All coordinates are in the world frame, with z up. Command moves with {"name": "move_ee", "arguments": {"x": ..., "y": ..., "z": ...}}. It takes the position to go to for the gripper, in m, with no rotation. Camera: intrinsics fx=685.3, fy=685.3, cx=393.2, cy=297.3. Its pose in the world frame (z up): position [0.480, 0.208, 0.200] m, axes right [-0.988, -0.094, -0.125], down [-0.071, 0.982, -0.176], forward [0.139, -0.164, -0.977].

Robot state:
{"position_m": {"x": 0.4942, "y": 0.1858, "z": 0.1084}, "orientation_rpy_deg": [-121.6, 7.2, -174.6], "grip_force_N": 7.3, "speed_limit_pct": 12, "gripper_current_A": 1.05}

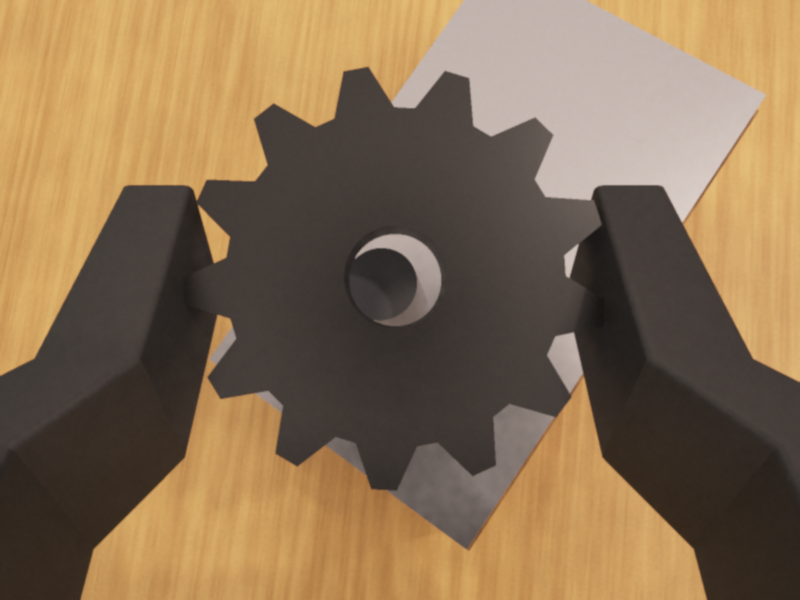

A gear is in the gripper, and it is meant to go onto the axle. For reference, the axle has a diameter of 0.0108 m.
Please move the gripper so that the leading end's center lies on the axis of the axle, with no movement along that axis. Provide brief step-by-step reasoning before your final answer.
Now at {"x": 0.4942, "y": 0.1858, "z": 0.1084}
Move by {"x": 0.0031, "y": -0.0006, "z": 0.0000}
x: 0.4942 + 0.0031 = 0.4973
y: 0.1858 - 0.0006 = 0.1852
z: 0.1084 + 0.0000 = 0.1084
So: {"name": "move_ee", "arguments": {"x": 0.4973, "y": 0.1852, "z": 0.1084}}
